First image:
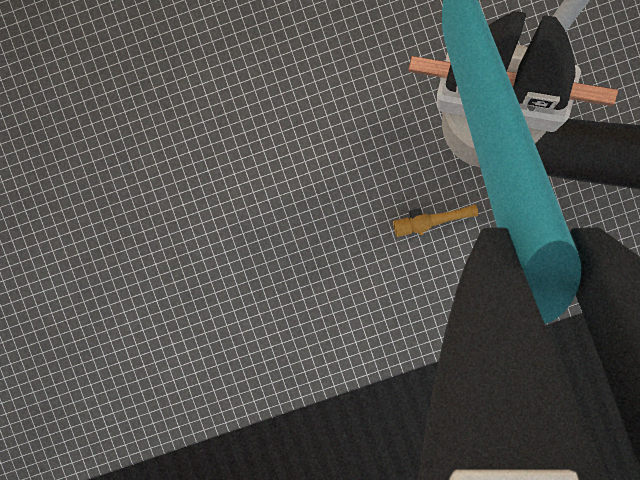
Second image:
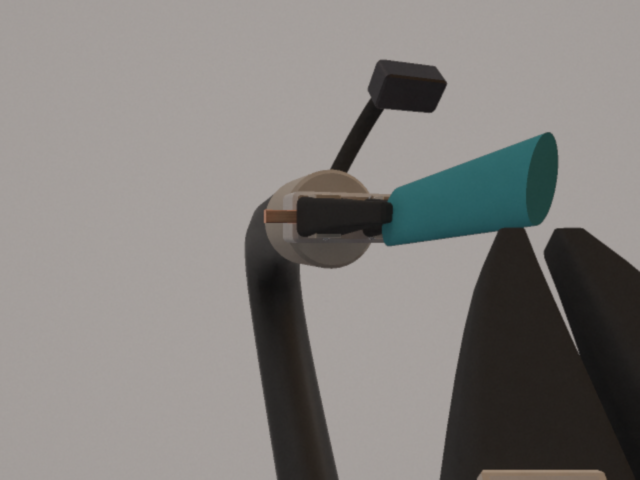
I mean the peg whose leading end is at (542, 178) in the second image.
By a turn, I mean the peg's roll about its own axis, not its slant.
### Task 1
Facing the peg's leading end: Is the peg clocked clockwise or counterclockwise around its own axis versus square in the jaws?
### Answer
clockwise

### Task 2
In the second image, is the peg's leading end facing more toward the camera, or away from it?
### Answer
toward

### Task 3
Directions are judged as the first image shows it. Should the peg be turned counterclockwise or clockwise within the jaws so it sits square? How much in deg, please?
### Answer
clockwise, 15°

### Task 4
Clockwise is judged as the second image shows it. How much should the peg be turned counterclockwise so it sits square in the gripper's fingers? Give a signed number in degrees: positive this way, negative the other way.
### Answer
15
